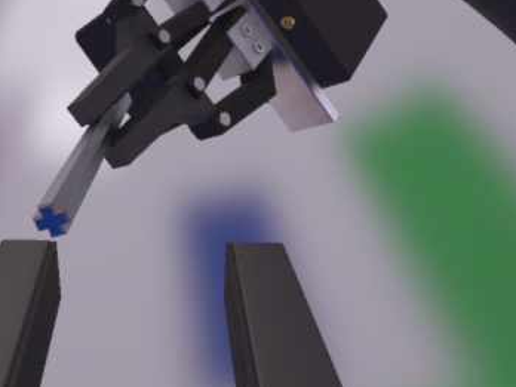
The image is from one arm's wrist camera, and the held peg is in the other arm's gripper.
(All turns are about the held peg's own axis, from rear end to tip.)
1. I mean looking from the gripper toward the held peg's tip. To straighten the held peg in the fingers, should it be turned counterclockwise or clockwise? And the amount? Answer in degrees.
15.1 degrees clockwise
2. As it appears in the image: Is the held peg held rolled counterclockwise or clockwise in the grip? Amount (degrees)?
15.1 degrees clockwise
